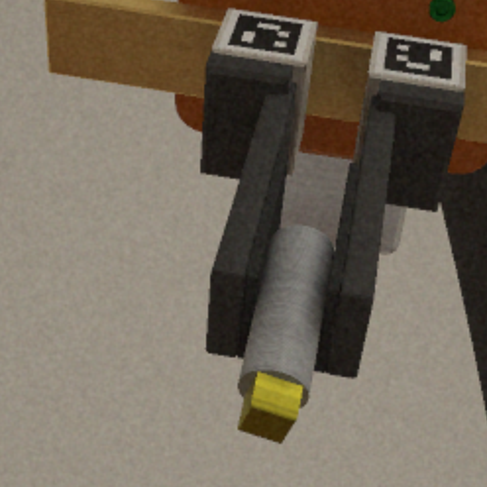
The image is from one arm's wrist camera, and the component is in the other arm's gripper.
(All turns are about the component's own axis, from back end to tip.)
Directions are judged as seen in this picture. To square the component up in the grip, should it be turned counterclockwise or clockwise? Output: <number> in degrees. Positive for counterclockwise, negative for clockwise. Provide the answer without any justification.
14
